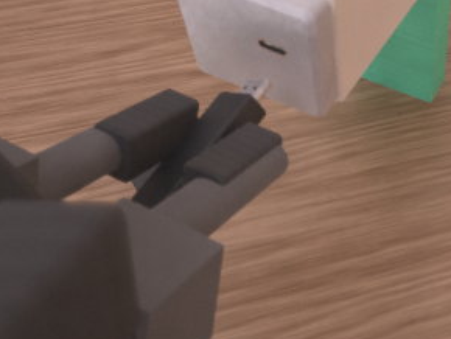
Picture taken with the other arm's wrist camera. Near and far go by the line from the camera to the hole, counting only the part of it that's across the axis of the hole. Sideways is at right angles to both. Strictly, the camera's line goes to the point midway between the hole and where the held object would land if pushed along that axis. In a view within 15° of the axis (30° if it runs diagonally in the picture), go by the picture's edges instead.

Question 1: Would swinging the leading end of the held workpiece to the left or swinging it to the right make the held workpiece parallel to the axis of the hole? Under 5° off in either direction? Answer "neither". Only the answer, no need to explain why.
neither

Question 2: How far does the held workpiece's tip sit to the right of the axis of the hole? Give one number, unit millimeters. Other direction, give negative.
3.6

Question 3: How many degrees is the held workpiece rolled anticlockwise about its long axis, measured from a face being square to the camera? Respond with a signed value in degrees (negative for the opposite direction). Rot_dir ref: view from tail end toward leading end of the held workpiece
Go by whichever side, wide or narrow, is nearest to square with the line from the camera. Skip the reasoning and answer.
-32

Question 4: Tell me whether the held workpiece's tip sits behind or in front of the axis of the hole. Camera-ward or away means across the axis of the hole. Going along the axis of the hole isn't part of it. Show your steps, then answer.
Leading end at [260, 81], hole at [272, 47]
Gap along the axis ≈ 6.7 mm
Pushed straight in, it lands at [275, 64]
Its miss has a component of 10.6 px away from the viewer
Scale that way ≈ 2.04 px/mm
Offset = 10.6 / 2.04 = 5.2 mm
=> Behind

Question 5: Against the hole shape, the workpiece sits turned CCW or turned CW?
CCW

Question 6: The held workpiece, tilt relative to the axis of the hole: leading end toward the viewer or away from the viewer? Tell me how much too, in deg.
Toward, 4°

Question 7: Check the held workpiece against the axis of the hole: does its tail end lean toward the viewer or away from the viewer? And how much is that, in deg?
Away, 4°

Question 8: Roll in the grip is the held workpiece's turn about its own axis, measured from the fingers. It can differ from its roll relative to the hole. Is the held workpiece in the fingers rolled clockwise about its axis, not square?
No
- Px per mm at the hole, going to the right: 3.9
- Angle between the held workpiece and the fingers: 30°
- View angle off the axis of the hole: 58°
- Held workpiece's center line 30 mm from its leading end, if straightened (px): [178, 173]
